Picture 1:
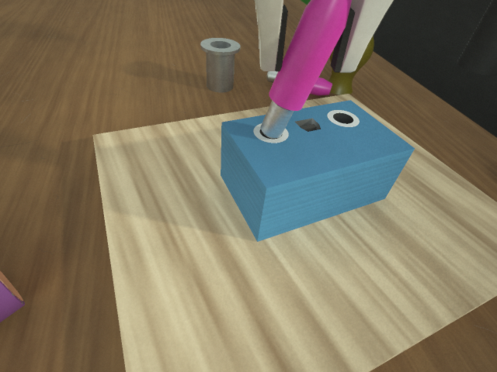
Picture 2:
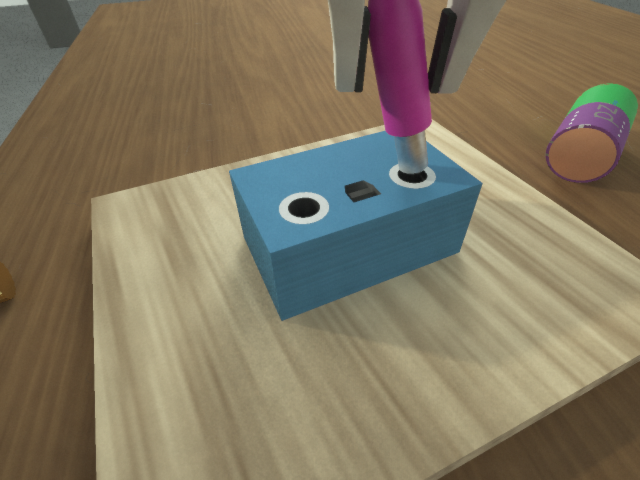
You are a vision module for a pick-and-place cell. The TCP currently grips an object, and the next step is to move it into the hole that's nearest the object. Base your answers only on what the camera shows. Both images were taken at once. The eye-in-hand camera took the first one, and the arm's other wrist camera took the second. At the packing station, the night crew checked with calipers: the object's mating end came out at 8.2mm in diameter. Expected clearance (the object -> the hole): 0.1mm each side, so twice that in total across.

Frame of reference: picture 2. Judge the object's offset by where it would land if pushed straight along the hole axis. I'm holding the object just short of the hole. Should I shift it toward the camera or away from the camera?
I should shift it toward the camera.
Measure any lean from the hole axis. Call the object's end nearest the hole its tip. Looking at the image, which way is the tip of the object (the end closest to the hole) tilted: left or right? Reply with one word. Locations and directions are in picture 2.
right
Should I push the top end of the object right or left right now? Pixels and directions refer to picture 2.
Right
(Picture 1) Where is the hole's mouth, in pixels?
(271, 132)
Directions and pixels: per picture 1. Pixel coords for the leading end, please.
(269, 133)
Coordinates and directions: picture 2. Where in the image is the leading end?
(413, 168)
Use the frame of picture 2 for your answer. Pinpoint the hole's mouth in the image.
(412, 174)
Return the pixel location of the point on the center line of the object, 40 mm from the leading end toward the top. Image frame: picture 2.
(393, 15)
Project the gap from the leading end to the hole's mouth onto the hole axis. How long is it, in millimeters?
1 mm
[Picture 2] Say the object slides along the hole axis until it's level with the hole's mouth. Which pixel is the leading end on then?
(413, 171)
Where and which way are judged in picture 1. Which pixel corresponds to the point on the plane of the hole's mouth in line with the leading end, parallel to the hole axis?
(269, 135)
